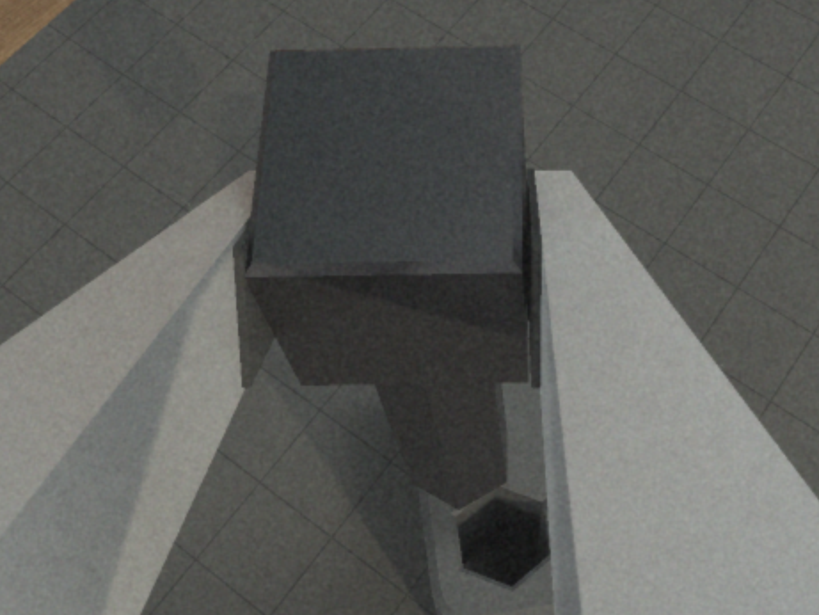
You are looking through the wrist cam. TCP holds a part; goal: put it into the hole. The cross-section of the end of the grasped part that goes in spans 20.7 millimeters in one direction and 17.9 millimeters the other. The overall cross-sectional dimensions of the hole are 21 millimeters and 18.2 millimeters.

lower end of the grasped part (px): (459, 456)
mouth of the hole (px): (503, 533)
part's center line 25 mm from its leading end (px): (449, 412)
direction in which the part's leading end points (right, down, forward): [0.04, 0.48, 0.87]
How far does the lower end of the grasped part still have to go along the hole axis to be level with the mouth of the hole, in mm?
Unclear when looking along the axis: roughly 0 to 26 mm. A look from the side would settle it.
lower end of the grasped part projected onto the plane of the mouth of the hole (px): (463, 489)
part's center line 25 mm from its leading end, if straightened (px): (455, 411)
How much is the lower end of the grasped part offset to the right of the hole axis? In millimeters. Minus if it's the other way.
-8
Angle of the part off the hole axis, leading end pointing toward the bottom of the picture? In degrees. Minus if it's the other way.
0
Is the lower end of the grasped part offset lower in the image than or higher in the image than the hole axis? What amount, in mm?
9 mm higher
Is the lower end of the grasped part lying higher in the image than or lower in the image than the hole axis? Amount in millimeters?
9 mm higher
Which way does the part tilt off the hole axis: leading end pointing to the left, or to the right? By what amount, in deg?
2 deg right
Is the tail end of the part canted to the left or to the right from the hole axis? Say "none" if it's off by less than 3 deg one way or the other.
none
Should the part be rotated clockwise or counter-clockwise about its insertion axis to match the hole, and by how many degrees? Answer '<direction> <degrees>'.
counter-clockwise 9
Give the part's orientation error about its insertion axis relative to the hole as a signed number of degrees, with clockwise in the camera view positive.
9°
